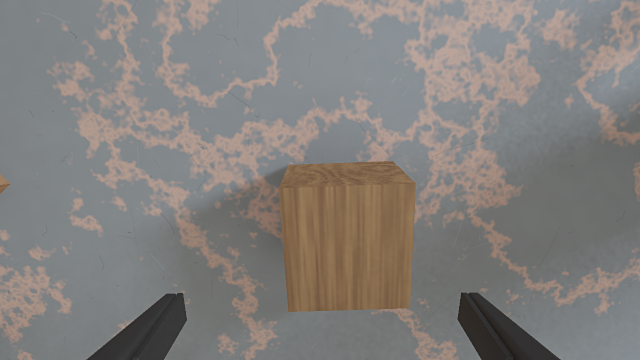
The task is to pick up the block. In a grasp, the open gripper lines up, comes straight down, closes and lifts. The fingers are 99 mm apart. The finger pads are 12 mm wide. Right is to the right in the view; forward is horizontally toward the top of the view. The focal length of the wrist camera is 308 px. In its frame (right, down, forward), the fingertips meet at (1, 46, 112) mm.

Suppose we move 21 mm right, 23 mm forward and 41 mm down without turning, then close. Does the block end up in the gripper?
Yes

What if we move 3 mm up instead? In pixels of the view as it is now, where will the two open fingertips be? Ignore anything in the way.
(181, 312) and (462, 311)

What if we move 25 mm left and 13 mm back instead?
(122, 335) and (386, 335)
